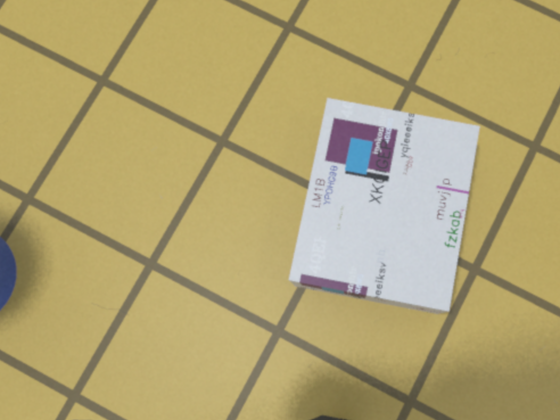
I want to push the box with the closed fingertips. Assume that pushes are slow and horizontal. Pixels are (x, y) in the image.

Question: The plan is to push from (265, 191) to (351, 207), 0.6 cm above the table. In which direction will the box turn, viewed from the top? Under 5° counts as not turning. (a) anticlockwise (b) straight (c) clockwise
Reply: b
